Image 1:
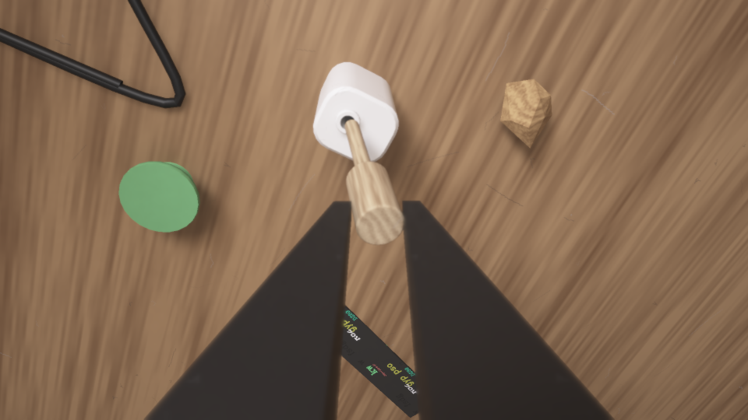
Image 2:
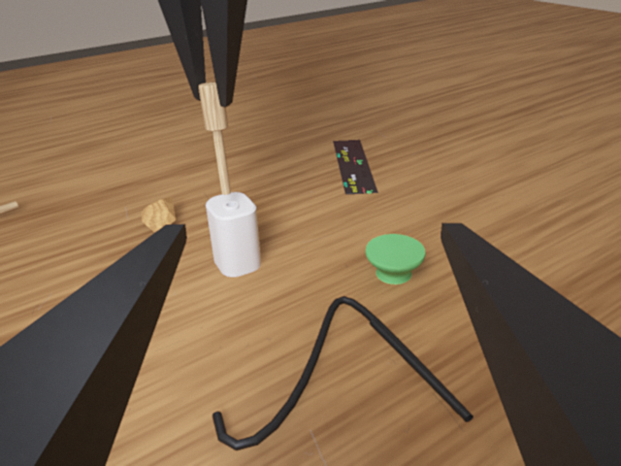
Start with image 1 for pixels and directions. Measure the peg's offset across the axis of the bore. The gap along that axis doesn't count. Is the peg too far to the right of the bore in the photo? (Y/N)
Y
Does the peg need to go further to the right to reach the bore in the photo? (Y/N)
N
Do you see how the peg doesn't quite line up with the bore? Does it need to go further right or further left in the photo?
It needs to go further left.
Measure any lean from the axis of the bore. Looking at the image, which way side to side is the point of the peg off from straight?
Left
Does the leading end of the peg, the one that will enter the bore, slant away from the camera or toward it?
toward
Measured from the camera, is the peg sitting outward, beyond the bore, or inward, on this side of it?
Inward
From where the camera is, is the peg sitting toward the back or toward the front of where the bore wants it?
front
